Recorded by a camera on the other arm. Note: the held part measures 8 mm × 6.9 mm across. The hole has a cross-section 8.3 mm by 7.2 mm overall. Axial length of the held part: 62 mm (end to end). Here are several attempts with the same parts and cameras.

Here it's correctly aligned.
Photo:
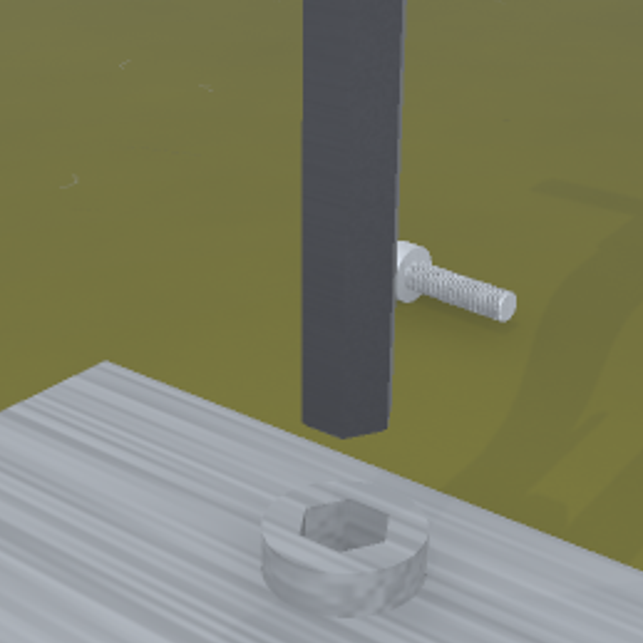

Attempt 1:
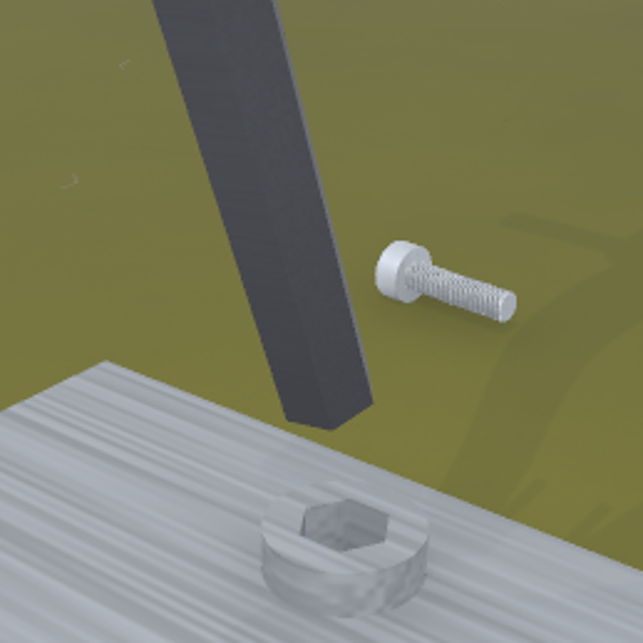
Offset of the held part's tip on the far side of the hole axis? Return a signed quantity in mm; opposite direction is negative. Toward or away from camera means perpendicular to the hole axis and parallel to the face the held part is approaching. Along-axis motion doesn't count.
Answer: -1.9
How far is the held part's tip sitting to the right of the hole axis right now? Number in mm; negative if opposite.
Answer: -1.5
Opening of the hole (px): (344, 524)
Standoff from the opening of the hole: 13.0 mm

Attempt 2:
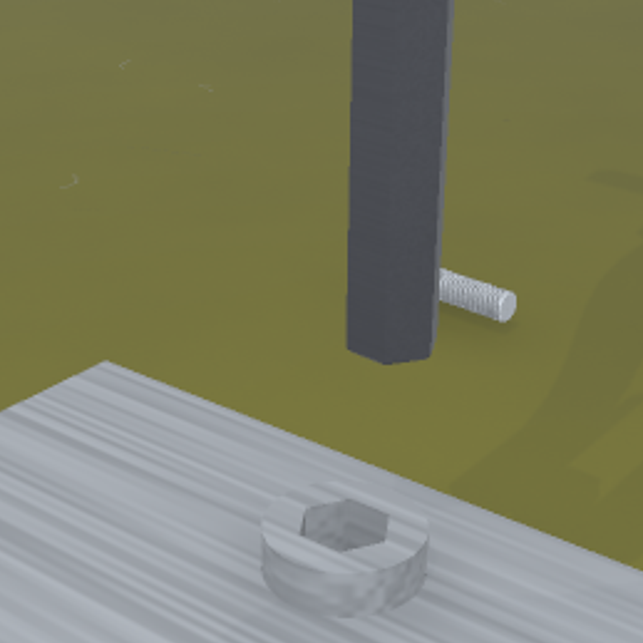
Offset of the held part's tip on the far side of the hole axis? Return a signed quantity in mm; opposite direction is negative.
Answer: 4.0
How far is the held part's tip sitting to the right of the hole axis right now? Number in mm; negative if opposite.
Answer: 3.5
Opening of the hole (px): (344, 524)
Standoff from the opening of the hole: 14.8 mm

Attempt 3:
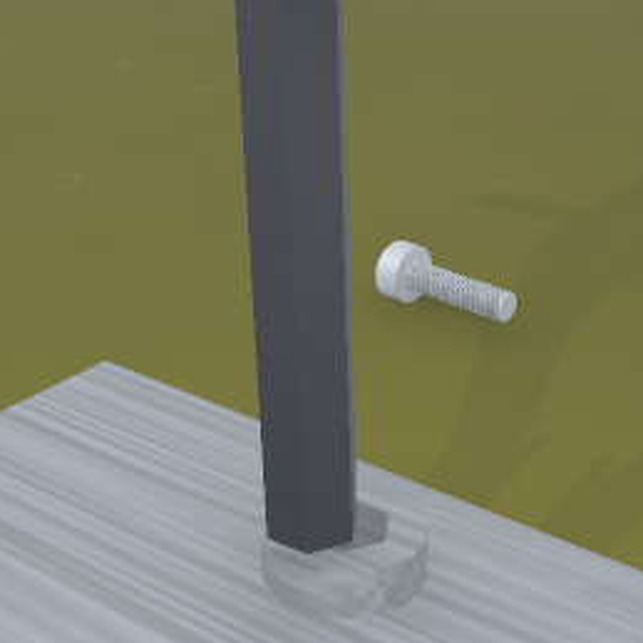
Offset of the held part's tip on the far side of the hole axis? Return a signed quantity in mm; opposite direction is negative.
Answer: -3.8
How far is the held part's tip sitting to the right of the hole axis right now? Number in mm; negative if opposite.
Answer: -2.6
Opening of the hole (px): (344, 524)
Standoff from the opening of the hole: 1.8 mm

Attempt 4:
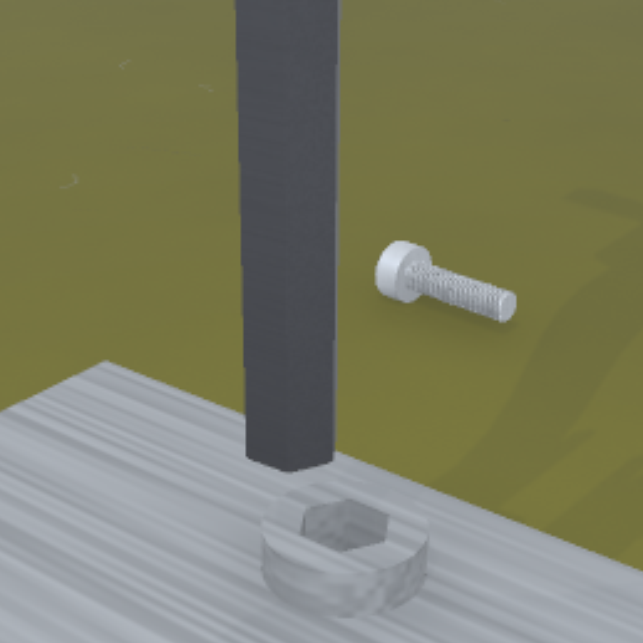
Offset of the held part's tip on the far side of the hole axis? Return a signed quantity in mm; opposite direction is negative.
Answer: -2.3
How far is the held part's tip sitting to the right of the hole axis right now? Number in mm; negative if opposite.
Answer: -4.4
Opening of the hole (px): (344, 524)
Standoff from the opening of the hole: 8.4 mm

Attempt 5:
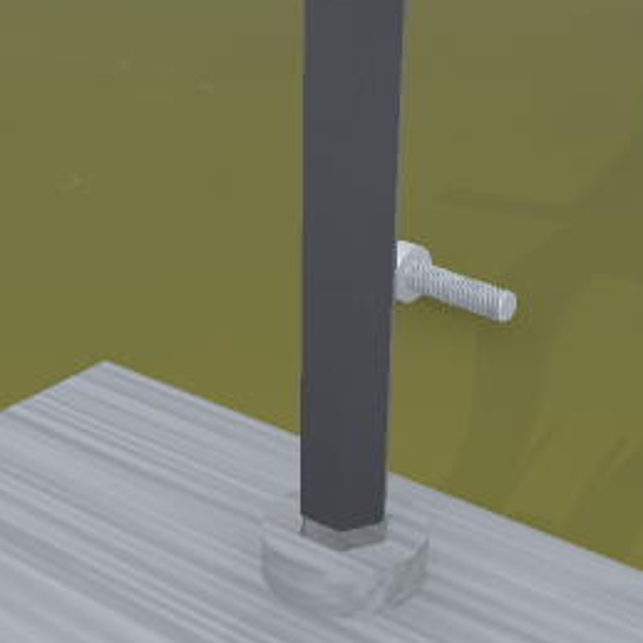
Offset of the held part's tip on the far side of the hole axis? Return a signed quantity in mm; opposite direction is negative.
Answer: 0.1
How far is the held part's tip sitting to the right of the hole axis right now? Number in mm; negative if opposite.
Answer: -0.1
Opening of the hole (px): (344, 524)
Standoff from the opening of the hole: 1.4 mm

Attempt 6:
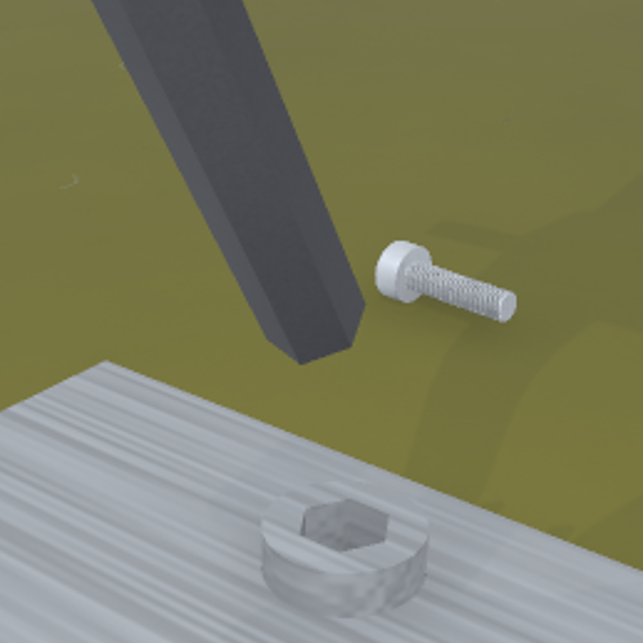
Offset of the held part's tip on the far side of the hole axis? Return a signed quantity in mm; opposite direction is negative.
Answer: -3.2
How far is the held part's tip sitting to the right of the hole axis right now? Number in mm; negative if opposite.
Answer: -2.4
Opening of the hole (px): (344, 524)
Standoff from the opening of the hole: 20.0 mm

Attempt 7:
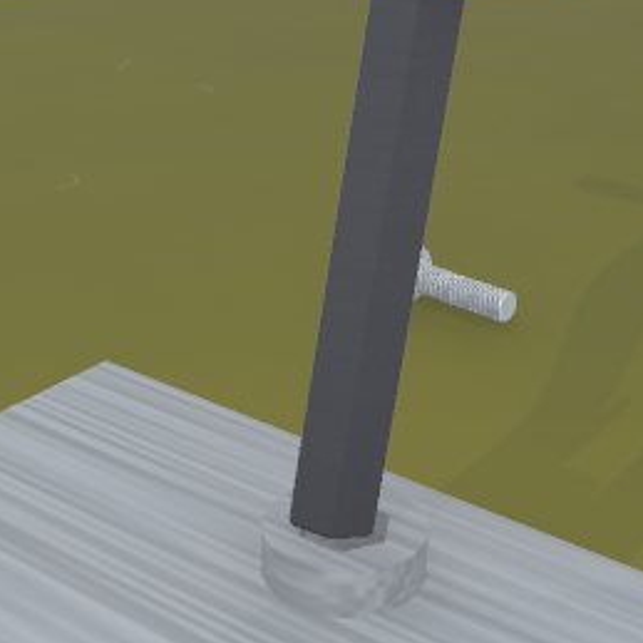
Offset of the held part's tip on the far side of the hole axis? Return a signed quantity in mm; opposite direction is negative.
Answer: -1.5
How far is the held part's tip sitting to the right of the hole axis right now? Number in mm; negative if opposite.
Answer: -1.2
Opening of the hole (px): (344, 524)
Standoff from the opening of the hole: 0.9 mm
